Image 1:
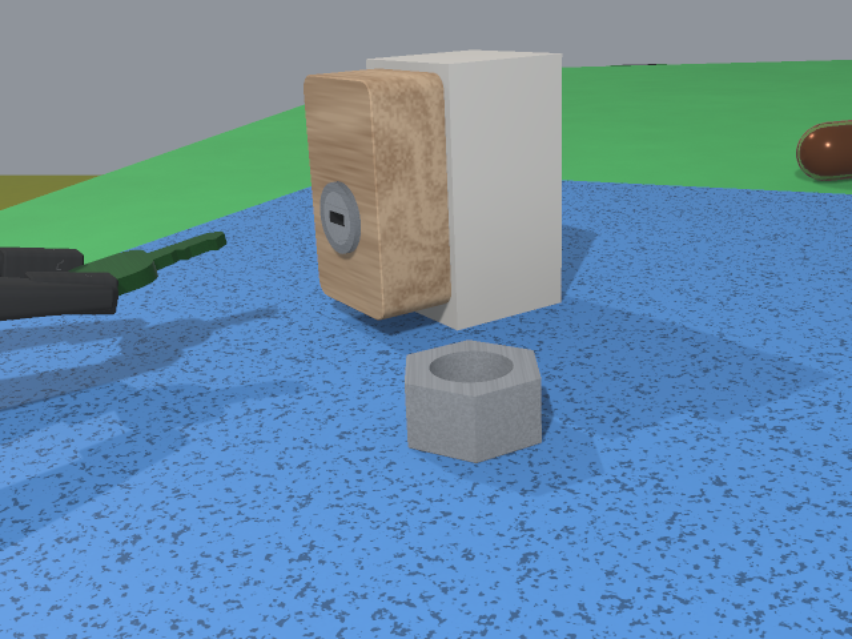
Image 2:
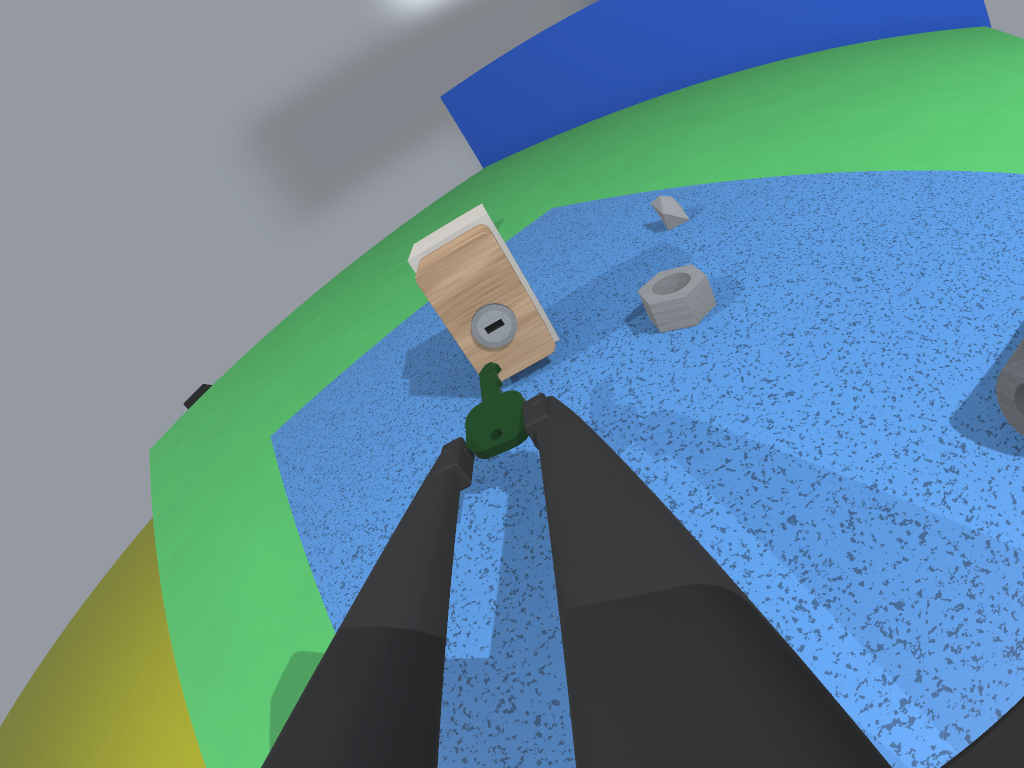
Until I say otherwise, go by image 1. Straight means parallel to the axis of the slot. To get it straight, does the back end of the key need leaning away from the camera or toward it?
Toward the camera
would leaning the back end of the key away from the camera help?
no
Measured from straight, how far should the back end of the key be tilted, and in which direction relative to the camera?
8°, toward the camera
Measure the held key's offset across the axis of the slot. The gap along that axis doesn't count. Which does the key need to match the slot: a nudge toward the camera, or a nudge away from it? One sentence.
It needs a nudge toward the camera.
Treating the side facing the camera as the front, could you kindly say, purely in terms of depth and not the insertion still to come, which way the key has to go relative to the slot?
Toward the front
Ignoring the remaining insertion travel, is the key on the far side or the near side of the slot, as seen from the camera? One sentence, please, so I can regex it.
It is on the far side.
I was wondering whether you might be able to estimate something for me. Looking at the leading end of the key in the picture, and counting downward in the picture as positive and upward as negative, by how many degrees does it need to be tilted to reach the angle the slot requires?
+8°
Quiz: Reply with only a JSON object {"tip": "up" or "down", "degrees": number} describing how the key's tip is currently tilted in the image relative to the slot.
{"tip": "up", "degrees": 8}
